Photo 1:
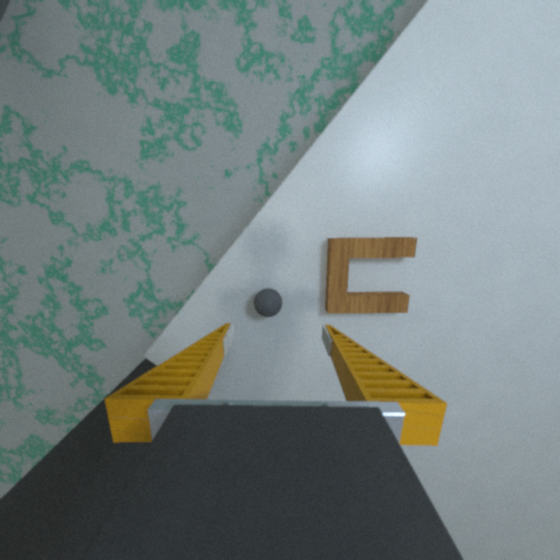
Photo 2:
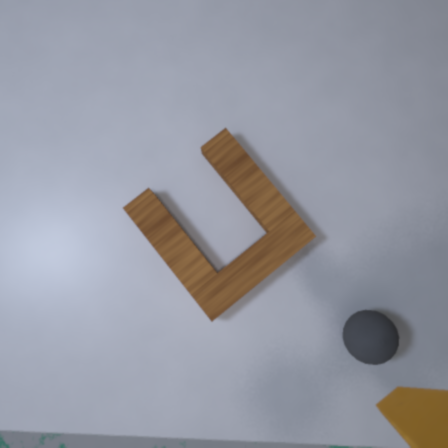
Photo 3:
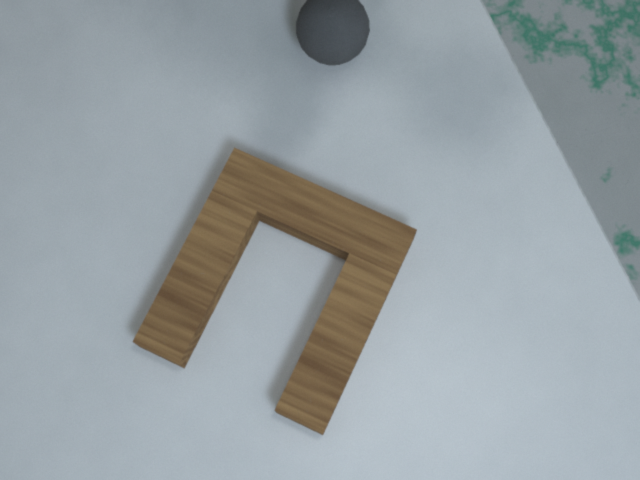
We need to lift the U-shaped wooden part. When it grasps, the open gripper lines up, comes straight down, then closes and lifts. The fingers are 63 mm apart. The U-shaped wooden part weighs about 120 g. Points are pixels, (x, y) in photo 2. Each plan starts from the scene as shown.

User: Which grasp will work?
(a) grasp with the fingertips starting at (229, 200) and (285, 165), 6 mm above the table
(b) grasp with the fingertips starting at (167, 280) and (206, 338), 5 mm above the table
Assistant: (a)

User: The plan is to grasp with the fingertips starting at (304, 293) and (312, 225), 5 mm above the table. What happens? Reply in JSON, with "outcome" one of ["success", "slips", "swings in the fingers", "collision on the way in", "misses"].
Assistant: {"outcome": "slips"}

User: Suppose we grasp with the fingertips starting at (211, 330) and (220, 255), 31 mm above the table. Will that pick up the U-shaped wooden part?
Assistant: No.

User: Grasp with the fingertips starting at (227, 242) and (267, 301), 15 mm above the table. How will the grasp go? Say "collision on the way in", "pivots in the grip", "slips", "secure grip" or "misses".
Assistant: secure grip

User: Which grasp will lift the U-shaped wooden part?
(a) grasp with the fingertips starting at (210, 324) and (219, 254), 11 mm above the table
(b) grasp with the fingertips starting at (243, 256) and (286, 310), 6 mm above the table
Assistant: (a)

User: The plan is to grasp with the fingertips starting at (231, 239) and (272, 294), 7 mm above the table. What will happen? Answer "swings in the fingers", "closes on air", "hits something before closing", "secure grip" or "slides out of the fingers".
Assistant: secure grip

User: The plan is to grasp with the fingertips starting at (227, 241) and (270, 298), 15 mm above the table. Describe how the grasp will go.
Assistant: It's held firmly, and lifts cleanly.

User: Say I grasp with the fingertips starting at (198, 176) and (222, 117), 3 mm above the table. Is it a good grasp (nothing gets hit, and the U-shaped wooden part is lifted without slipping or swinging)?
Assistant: No.

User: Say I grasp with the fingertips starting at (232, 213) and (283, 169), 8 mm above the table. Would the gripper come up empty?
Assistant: No
